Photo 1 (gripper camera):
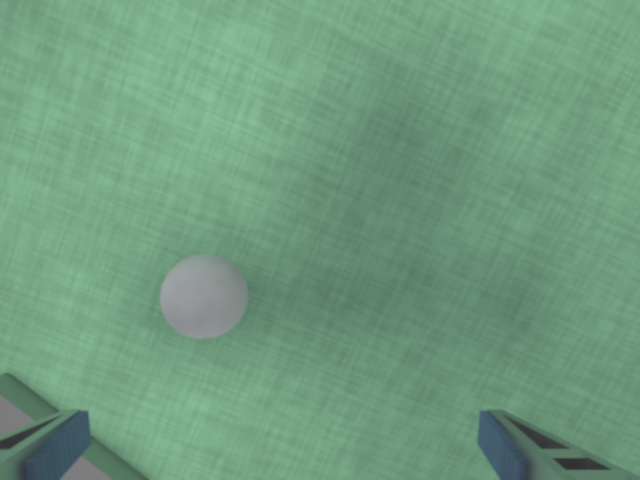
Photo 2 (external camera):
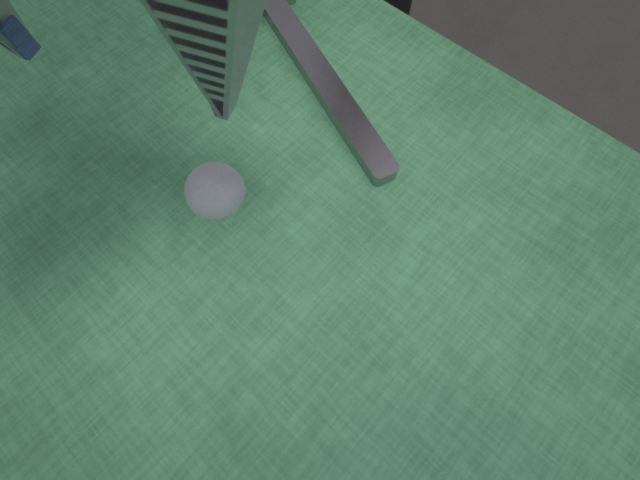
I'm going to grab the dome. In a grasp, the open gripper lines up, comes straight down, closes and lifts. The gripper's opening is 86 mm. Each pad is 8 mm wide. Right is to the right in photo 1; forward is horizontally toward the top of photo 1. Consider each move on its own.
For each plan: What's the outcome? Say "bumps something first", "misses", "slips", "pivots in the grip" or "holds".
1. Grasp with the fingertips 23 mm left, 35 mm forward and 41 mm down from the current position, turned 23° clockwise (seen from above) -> misses
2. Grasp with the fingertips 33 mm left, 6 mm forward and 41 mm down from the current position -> slips
